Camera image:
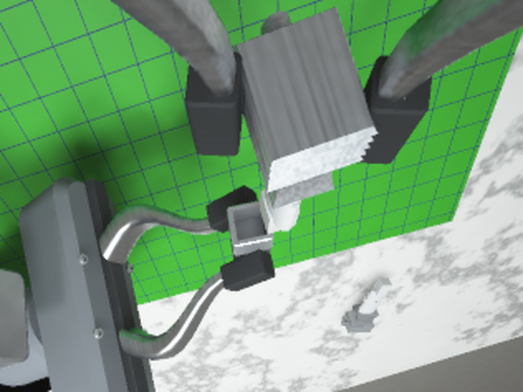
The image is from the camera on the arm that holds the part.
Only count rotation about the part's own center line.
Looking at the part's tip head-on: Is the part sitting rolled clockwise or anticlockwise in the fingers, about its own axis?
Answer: Clockwise

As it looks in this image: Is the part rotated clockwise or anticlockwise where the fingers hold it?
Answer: Anticlockwise

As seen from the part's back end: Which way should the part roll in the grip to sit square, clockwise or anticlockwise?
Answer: Clockwise

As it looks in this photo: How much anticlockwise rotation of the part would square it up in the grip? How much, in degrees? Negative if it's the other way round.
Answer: -23
